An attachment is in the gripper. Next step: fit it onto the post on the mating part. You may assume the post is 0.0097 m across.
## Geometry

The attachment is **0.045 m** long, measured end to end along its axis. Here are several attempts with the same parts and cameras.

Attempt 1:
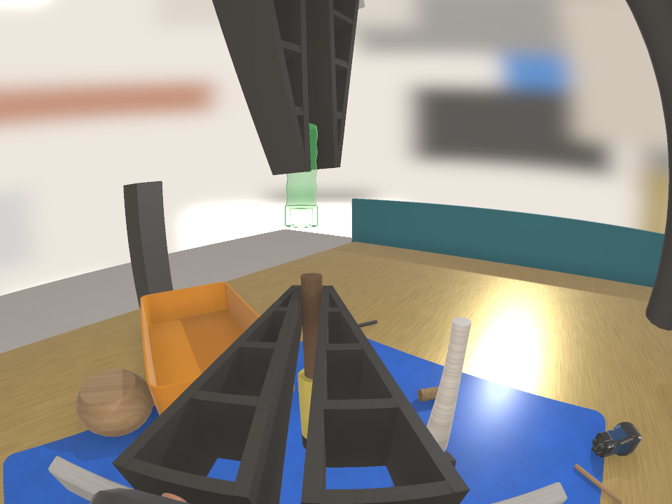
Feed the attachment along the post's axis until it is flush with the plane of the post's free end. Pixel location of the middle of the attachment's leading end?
[302, 273]

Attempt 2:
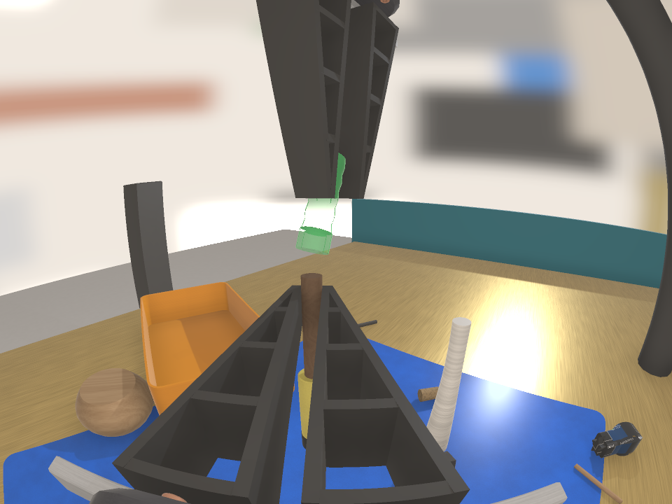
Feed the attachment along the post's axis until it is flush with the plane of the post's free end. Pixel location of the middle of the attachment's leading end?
[312, 276]

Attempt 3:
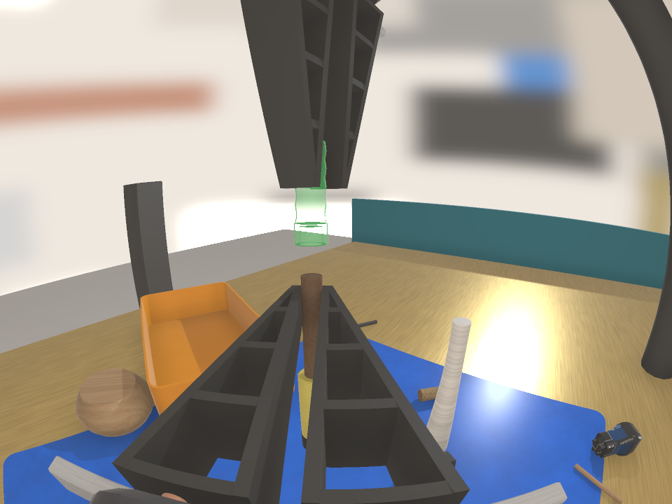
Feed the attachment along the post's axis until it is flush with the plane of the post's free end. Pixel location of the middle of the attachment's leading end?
[311, 275]

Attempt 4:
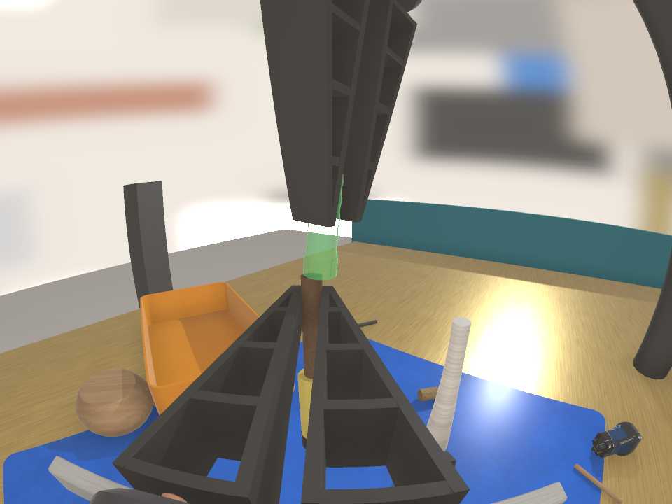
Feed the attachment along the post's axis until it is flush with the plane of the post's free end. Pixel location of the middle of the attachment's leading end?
[319, 277]

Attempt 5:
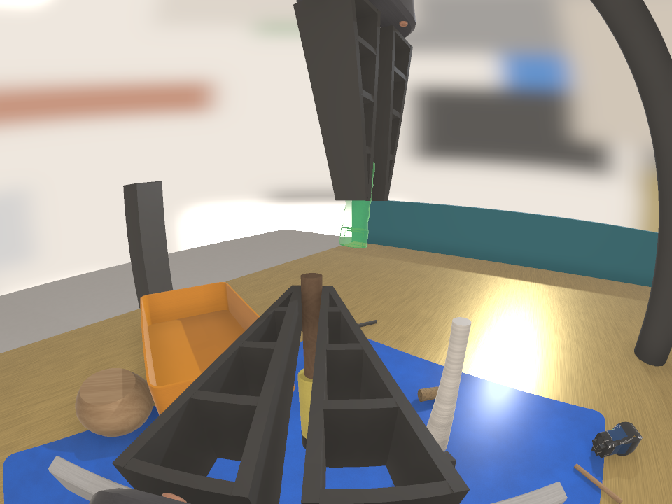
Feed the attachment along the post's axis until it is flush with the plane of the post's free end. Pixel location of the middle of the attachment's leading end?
[352, 262]

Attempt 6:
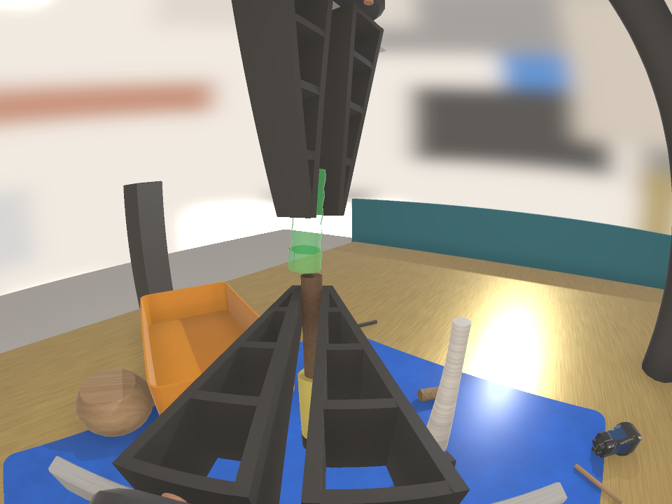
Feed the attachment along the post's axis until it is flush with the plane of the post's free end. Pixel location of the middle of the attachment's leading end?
[304, 274]

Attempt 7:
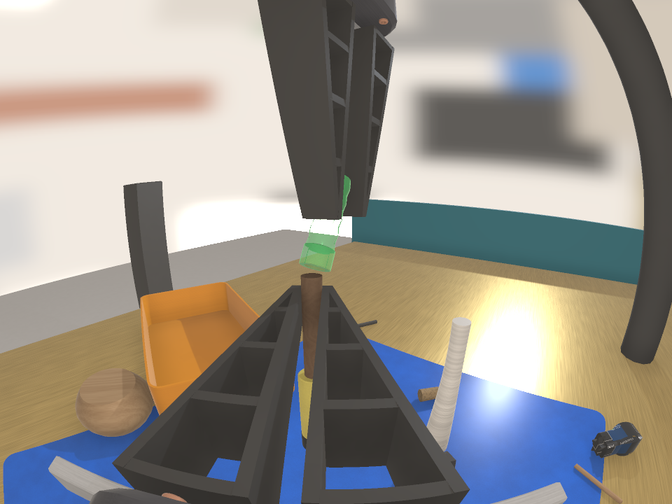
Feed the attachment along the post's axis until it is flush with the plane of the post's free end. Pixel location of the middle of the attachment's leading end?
[314, 274]
